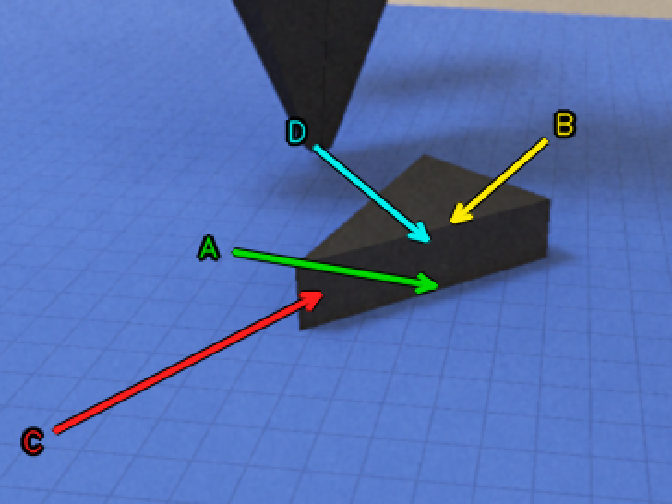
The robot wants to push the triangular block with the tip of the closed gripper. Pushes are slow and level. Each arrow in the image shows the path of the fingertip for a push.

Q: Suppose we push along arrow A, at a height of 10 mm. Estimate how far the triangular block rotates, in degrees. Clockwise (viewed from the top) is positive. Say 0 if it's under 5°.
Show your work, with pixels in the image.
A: The push goes from [235, 252] to [433, 285].
In the image, it goes mostly right.
The center of mass is at [429, 231]. Projected to the push's height, it's at [429, 221].
The push's line passes below the center of mass.
Pushing right, below the center of mass, turns it counterclockwise.
Answer: -44
